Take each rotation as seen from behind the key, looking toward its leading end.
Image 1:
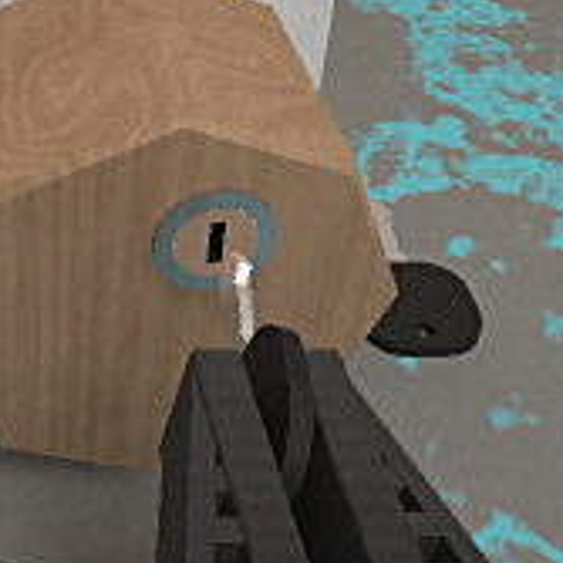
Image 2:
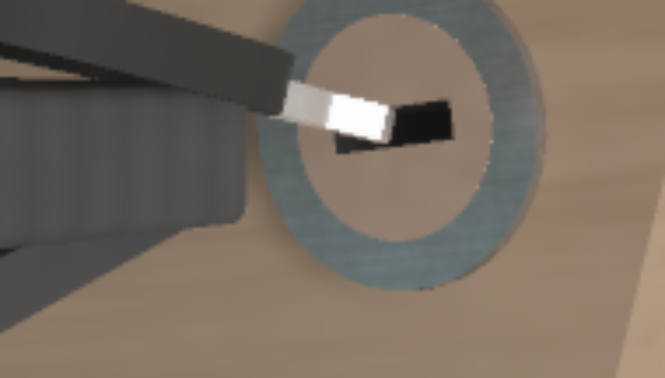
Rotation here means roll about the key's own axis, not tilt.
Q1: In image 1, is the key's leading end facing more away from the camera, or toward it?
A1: away

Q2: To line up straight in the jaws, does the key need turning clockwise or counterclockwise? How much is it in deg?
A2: counterclockwise, 9°
